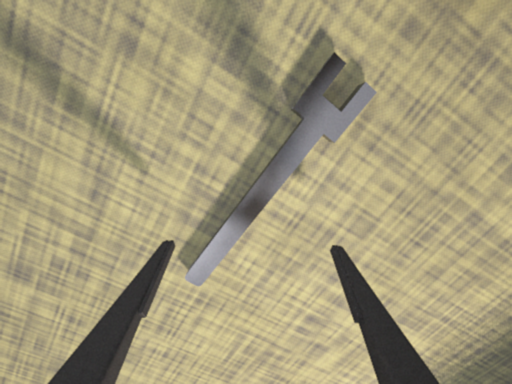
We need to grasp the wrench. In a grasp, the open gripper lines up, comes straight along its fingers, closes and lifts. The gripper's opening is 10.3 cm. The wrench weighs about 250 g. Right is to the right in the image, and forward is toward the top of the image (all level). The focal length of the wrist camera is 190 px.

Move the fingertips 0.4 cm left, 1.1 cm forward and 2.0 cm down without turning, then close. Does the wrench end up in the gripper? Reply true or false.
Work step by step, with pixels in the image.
Open fingertips: (178, 214) and (317, 218)
Their height above the table: 0.9 cm
Way in: clear.
The fingers overlap it by 0.2 cm from their tips.
They meet a corner or a slope.
That's too steep for friction to hold.
Answer: false

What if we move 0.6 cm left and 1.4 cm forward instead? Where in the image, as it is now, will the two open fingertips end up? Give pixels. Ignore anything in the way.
(163, 224) and (324, 229)

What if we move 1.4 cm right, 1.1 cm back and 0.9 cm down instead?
(201, 249) and (343, 253)

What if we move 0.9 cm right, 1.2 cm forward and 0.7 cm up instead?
(182, 232) and (351, 237)
